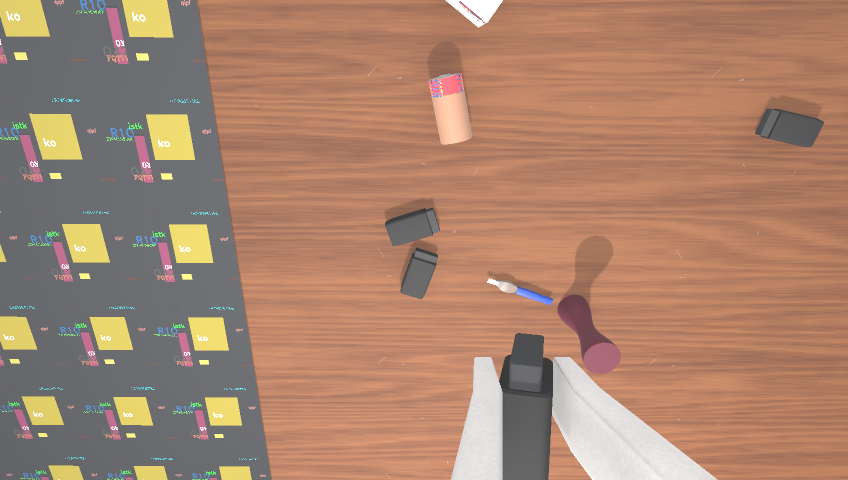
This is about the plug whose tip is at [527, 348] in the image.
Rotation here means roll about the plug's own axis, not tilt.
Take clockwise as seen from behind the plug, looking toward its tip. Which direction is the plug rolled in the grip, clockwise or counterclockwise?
counterclockwise
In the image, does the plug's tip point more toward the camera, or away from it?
toward
